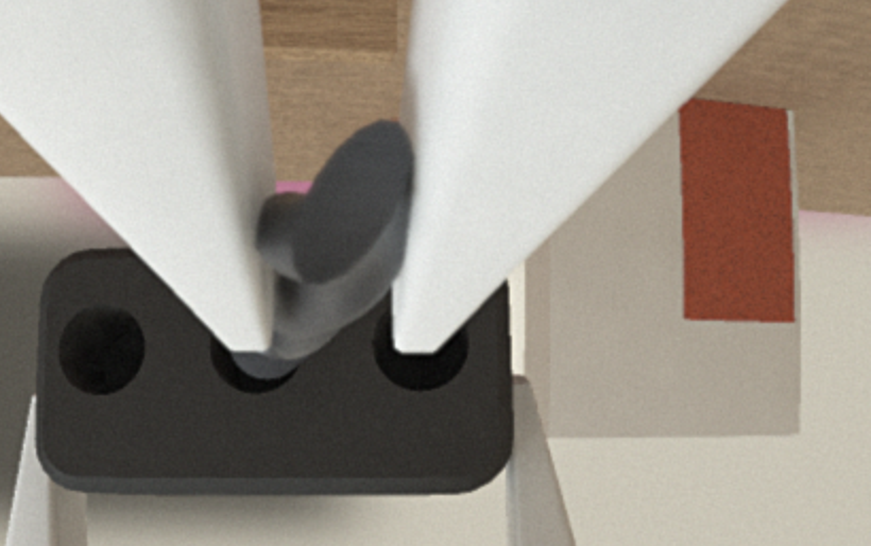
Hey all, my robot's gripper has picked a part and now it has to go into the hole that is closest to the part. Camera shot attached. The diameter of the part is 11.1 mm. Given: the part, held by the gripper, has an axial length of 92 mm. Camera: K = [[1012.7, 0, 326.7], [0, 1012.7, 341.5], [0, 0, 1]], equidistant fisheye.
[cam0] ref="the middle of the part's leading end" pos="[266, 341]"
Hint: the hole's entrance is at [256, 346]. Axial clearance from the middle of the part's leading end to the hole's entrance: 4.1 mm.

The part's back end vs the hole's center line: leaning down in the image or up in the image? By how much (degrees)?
down, 4.3 deg
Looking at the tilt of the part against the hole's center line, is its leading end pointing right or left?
left
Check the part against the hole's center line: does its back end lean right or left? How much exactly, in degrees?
right, 12.6 deg
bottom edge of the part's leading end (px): [266, 371]
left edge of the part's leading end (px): [236, 341]
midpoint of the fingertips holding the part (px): [333, 264]
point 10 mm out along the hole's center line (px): [244, 335]
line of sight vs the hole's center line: 13.7 deg
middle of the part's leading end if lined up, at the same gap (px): [251, 341]
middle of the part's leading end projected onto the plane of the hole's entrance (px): [271, 345]
